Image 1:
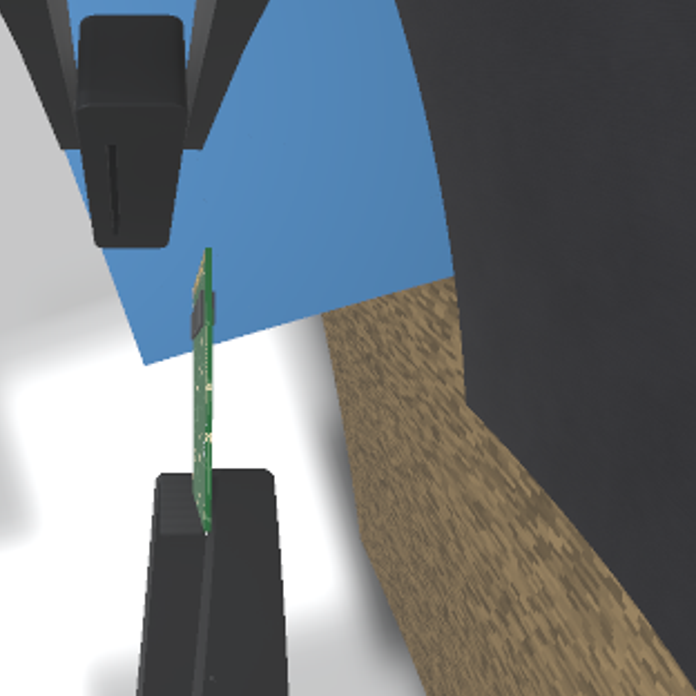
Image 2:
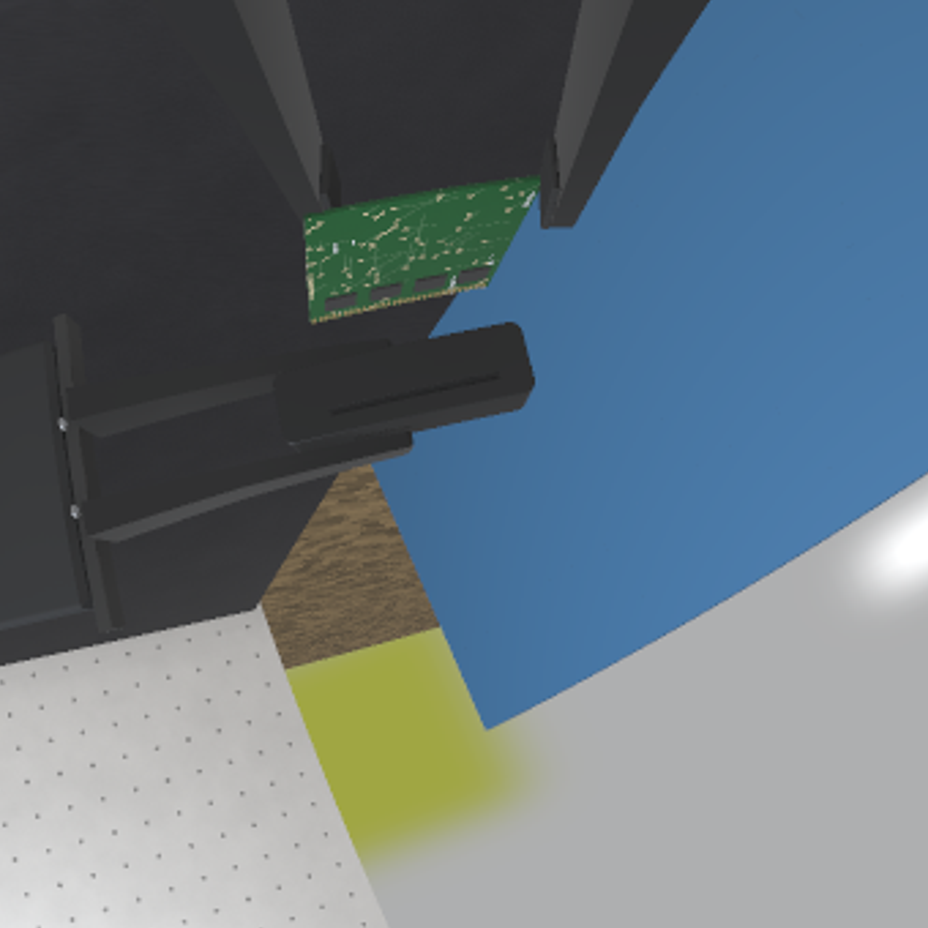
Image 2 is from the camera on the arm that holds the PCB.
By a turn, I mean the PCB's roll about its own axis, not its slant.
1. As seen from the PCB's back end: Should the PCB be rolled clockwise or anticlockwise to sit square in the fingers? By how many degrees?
14.4° clockwise

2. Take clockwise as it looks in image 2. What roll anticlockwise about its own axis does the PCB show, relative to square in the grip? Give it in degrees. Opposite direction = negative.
+14.4

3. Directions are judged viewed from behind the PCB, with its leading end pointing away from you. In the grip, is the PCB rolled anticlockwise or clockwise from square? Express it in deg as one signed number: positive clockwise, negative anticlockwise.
-14.4
